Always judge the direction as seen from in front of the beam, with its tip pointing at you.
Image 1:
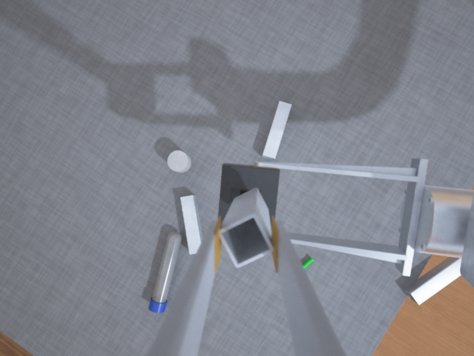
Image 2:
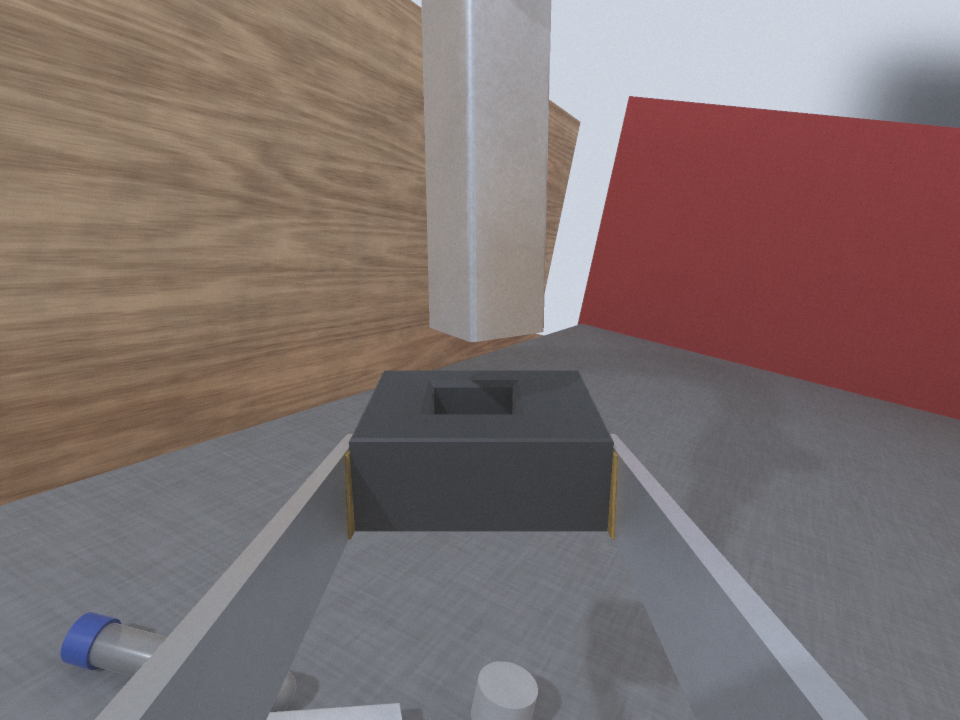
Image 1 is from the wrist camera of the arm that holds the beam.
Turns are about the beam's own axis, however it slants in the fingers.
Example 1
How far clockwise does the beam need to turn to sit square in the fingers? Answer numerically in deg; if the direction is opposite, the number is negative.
-27
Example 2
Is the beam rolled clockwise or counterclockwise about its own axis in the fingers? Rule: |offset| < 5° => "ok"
Clockwise
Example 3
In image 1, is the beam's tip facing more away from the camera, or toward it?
Away
